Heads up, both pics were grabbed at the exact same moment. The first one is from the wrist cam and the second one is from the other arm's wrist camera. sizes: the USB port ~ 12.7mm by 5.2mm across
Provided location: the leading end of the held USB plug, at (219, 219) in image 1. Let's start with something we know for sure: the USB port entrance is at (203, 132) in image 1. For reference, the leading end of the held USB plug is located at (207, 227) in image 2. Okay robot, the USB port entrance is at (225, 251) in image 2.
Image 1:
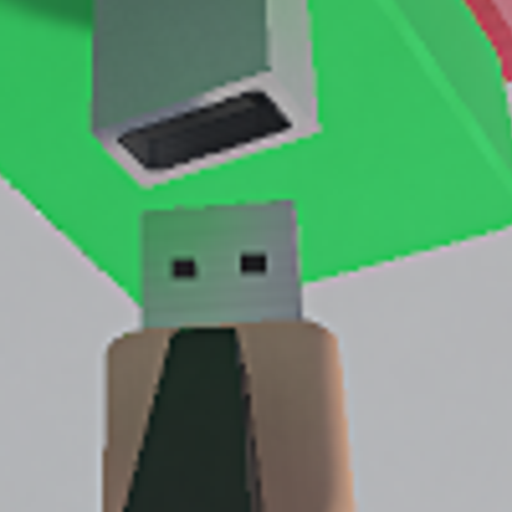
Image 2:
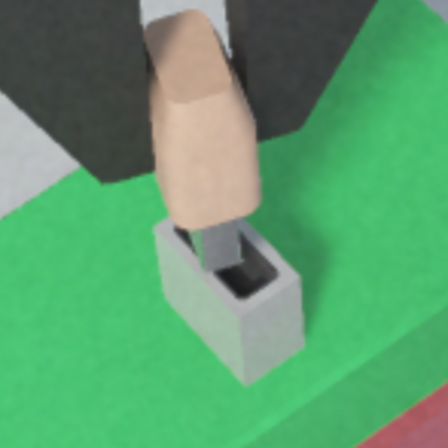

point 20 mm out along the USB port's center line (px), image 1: (209, 354)
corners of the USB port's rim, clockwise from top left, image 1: (120, 138), (259, 90), (288, 126), (151, 171)
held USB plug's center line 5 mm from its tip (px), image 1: (221, 274)
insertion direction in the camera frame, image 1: [0.05, -0.72, 0.70]
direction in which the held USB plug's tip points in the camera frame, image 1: [0.05, -0.72, 0.70]
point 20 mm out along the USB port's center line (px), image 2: (214, 150)
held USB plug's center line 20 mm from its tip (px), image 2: (194, 121)
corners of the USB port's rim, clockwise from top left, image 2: (175, 228), (210, 204), (277, 275), (241, 299)
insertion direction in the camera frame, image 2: [0.14, 0.50, 0.86]
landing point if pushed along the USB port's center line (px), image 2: (211, 262)
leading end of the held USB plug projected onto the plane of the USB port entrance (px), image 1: (217, 145)

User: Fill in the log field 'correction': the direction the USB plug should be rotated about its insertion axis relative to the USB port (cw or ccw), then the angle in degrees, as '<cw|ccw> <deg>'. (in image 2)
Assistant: ccw 20

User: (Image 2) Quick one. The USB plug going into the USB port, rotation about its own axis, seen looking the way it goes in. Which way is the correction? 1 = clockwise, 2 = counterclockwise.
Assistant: 2

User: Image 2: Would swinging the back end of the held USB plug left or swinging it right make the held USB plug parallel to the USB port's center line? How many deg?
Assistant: 0°

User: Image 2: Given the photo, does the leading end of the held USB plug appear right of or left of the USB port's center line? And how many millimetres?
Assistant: 1.7 mm left

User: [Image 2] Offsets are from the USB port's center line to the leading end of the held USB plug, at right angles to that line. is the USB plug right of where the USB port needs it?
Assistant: no

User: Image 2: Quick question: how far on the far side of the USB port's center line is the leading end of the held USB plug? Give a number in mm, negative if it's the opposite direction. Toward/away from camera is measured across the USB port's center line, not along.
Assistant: -1.2
